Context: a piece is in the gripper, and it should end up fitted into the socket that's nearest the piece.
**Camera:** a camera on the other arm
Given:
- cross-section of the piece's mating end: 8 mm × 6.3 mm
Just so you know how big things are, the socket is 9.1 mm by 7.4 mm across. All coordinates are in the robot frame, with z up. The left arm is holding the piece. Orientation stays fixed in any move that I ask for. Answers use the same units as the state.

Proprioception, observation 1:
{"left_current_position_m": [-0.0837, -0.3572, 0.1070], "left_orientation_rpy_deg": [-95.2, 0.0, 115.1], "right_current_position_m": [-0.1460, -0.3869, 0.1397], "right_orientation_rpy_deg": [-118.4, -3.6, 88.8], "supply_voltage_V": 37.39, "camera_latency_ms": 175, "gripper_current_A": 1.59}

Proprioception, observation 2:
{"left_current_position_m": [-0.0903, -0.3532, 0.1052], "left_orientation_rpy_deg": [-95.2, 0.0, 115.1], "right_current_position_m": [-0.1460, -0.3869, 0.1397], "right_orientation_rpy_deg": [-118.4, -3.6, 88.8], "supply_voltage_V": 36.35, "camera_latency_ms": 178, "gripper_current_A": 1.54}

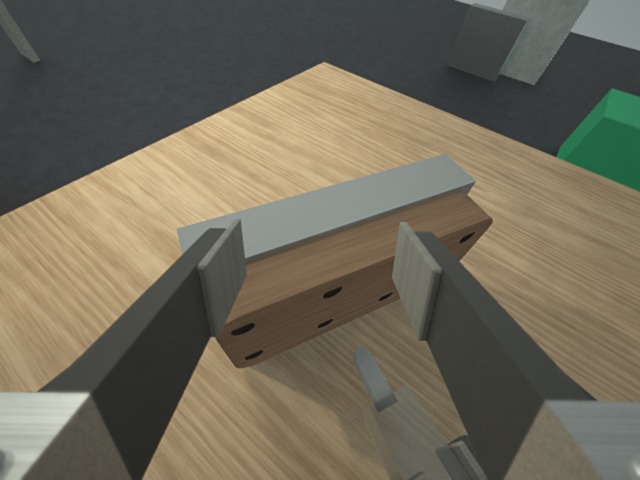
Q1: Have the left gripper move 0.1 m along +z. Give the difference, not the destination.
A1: [0.0000, 0.0000, 0.1000]
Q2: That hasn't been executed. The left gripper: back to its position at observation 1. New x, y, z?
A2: [-0.0837, -0.3572, 0.1070]
